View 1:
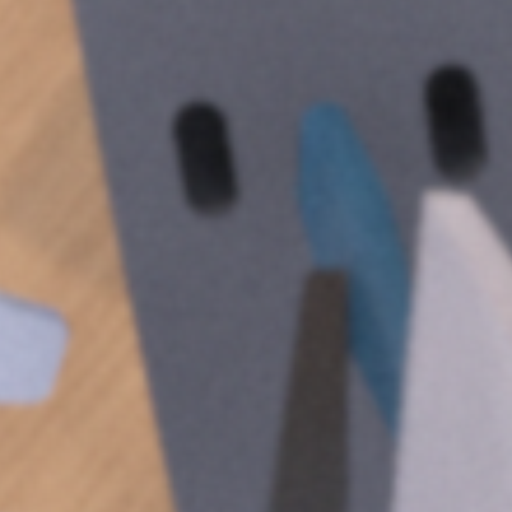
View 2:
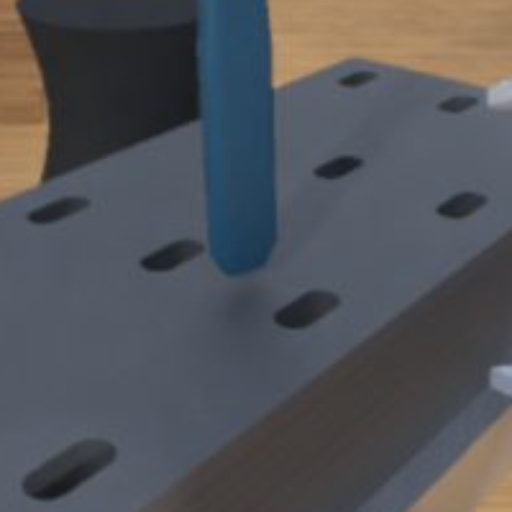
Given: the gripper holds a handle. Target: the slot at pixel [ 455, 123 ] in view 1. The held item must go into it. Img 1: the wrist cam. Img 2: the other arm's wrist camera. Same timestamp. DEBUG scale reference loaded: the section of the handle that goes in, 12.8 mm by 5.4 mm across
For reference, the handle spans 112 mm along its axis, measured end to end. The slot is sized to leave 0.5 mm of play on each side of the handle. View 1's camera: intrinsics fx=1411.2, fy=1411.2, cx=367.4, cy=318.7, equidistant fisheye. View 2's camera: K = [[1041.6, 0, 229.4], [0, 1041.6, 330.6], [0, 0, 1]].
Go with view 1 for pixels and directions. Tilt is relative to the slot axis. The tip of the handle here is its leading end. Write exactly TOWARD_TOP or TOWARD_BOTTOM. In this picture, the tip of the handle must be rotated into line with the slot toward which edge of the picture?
TOWARD_BOTTOM
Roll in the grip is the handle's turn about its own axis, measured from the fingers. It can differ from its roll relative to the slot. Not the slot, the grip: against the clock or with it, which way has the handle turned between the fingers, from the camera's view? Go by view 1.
with
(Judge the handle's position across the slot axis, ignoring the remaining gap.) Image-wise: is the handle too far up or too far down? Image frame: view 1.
Too far down
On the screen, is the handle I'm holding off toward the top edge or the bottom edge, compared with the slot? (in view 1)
bottom
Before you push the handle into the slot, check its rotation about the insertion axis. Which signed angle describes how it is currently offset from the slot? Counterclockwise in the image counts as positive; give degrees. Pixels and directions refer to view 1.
-13°
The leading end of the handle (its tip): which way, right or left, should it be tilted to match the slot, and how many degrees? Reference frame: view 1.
Right, 7°
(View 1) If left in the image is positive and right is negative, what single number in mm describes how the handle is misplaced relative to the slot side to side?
+15.1 mm
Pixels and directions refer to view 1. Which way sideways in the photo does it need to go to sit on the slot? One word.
right
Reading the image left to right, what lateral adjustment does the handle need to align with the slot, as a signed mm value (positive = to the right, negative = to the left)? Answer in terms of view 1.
+15.1 mm
